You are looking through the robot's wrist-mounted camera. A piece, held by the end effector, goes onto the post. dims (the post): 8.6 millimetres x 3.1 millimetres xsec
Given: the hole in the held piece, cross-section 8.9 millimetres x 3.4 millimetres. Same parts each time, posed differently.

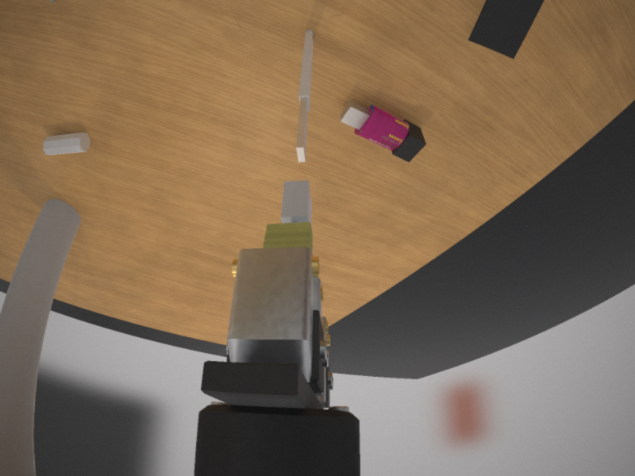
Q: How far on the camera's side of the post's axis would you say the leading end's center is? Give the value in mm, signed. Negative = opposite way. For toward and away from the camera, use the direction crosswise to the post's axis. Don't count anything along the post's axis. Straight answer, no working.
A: 0.0
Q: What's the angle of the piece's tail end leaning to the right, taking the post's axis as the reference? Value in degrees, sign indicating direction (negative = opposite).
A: 0.0
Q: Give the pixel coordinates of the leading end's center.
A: [298, 193]
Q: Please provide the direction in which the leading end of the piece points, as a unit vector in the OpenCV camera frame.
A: [0.01, -0.82, 0.58]

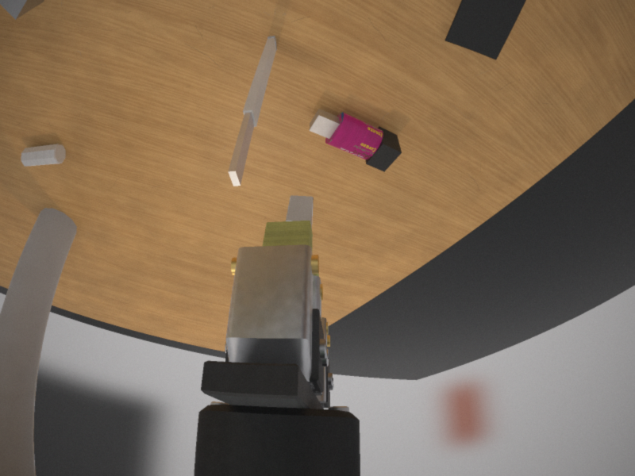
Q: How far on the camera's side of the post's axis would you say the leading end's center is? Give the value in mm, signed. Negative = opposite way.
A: -5.8
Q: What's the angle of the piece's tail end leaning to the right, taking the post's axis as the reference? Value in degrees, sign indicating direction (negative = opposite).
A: -4.7
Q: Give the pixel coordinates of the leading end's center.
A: [301, 210]
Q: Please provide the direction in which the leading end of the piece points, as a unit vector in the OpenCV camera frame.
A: [0.03, -0.62, 0.78]

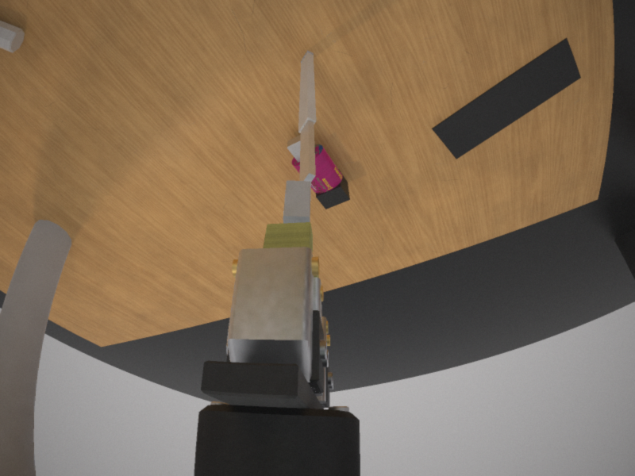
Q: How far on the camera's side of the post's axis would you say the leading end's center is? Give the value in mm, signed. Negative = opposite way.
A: +1.9
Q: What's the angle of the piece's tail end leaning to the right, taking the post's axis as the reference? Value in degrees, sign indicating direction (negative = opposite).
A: -1.7
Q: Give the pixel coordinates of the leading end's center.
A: [298, 193]
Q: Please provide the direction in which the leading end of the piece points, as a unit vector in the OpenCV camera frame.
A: [0.01, -0.82, 0.58]
